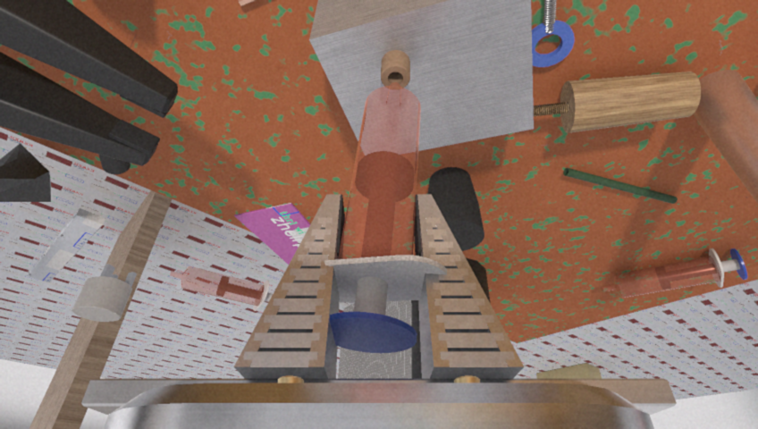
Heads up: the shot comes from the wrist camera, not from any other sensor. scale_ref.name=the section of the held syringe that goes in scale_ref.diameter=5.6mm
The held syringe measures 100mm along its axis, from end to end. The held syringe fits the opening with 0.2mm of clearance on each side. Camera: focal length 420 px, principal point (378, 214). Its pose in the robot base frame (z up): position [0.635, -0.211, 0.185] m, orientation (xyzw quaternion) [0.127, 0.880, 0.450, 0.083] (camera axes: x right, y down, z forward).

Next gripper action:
Tilt the held syringe's back end 3.6 deg to the right, pivoting on its tip. Shift the held syringe 1.9 mm toward the viewer. Then push it straight in.
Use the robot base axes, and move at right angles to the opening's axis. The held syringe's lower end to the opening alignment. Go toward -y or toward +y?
-y
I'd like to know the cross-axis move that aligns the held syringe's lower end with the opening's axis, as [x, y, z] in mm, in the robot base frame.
[-0.6, -1.8, 0.0]
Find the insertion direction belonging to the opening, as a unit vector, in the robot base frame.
[0.00, 0.00, -1.00]
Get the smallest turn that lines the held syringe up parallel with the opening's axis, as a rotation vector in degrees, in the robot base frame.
[-1, -3, 0]
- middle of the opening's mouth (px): (395, 78)
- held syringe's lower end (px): (395, 87)
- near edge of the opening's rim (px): (395, 71)
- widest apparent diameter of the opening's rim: 15 px
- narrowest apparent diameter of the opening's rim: 13 px
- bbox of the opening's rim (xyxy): [387, 71, 403, 84]
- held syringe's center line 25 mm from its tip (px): (390, 131)
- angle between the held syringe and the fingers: 5.4 deg
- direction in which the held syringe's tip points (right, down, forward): [0.09, -0.81, 0.58]
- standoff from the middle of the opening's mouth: 2.9 mm
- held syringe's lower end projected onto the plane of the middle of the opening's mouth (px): (395, 82)
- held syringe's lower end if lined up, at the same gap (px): (395, 83)
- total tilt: 3.6 deg
